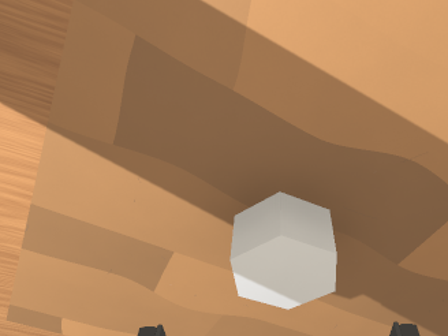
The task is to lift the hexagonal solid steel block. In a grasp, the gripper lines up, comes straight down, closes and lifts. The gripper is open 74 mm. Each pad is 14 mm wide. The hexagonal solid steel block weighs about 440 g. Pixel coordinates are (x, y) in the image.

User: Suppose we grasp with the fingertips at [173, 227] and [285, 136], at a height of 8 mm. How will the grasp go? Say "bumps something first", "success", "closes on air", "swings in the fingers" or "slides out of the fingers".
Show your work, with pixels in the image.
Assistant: Way in: clear.
Between the pads: nothing. They close 13 mm to the side of it.
Answer: closes on air
